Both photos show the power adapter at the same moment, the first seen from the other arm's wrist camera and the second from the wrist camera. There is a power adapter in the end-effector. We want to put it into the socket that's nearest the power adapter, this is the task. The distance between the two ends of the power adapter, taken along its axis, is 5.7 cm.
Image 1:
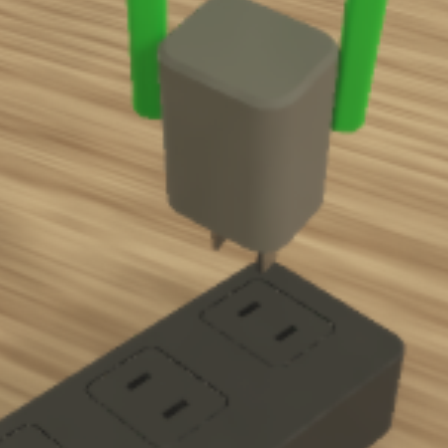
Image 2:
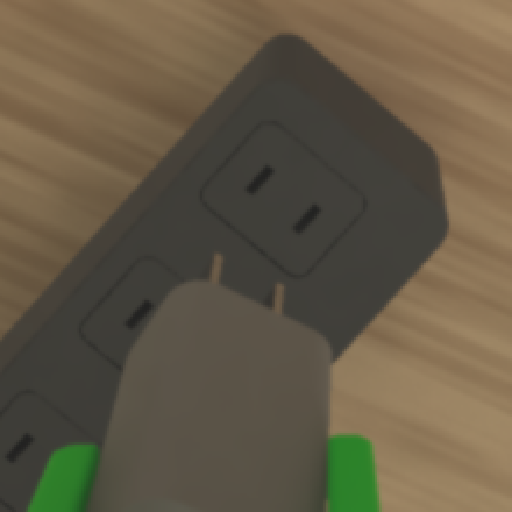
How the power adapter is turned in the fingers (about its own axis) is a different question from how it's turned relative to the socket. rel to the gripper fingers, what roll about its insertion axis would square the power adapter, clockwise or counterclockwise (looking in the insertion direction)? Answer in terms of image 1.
counterclockwise
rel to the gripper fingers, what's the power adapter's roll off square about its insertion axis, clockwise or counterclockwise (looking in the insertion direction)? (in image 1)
clockwise
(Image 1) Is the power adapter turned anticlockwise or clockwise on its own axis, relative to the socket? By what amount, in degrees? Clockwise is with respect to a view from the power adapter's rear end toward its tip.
anticlockwise, 10 degrees
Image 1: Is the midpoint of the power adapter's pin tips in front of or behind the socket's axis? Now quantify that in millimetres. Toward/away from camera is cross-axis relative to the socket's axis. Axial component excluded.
in front, 3.2 mm
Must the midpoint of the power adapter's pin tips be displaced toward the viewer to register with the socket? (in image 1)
no
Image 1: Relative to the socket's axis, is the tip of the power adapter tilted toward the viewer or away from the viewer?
away
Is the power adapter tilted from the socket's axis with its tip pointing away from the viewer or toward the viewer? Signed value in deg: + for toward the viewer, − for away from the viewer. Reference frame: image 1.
-11
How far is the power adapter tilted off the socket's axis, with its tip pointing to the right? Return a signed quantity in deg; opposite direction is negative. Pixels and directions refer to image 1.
0
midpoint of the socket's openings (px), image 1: (267, 321)
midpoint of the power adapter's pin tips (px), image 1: (244, 253)
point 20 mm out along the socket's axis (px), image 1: (270, 255)
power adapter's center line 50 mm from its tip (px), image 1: (247, 73)
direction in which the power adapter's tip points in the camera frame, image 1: [0.02, 0.53, 0.85]
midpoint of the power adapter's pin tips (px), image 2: (241, 280)
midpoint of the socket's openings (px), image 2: (283, 199)
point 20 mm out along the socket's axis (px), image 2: (275, 254)
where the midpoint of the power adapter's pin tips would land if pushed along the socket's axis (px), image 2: (253, 216)
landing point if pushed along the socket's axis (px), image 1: (242, 329)
